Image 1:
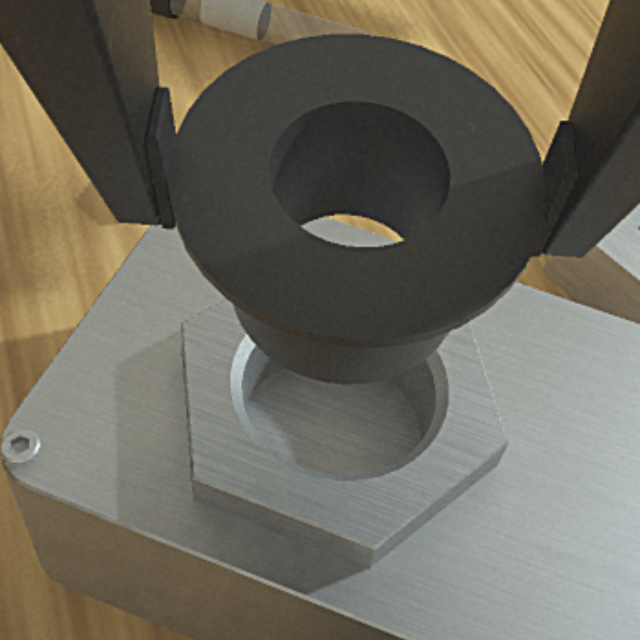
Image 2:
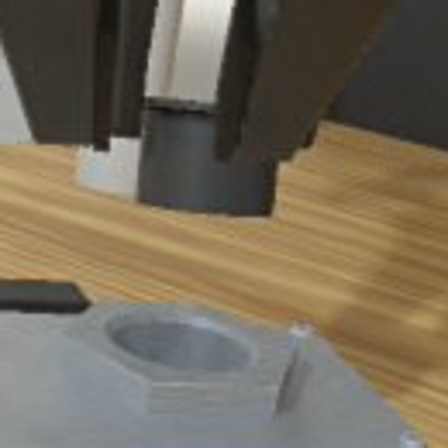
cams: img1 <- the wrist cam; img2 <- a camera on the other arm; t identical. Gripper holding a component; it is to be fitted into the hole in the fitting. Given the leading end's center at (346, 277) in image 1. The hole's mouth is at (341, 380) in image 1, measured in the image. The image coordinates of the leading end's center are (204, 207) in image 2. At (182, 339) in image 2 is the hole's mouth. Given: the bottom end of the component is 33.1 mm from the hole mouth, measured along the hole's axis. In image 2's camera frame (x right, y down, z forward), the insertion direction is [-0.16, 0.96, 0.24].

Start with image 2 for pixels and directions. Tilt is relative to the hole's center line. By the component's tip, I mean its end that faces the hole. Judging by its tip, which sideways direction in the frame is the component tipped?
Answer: Right

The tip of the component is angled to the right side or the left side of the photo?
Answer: It is angled to the right side.

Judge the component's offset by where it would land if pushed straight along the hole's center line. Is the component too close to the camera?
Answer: No.

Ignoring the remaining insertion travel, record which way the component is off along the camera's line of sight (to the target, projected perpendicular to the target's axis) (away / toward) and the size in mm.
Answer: Away, 5 mm

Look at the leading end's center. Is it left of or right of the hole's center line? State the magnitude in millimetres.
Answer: 0 mm

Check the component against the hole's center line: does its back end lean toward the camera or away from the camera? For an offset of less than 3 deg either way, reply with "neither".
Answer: Away

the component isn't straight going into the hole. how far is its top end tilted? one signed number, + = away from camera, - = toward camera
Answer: +9°

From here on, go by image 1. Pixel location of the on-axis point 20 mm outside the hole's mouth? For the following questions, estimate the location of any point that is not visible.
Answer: (354, 312)

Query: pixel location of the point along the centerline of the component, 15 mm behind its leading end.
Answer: (354, 220)

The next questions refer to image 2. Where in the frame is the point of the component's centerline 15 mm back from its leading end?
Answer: (210, 146)

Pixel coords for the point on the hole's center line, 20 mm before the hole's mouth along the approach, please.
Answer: (196, 263)

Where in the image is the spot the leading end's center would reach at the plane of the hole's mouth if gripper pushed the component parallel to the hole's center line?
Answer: (182, 333)

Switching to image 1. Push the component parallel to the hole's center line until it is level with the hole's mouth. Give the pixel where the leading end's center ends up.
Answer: (326, 397)

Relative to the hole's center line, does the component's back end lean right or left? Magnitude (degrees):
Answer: 1 deg left

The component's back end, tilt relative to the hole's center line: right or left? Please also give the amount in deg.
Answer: 1 deg left
